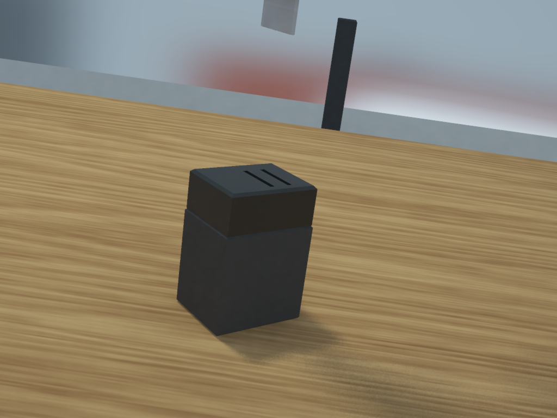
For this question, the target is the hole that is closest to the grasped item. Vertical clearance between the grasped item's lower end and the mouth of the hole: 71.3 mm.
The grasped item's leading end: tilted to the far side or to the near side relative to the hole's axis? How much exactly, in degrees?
0 deg
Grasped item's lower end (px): (277, 30)
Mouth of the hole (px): (258, 178)
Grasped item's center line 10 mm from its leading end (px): (280, 8)
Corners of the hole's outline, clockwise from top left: (242, 171), (247, 170), (274, 186), (270, 186)
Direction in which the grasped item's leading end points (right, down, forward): [-0.13, 0.93, 0.33]
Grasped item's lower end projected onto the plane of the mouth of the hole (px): (258, 178)
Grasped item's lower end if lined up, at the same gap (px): (277, 30)
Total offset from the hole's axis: 0.1 mm
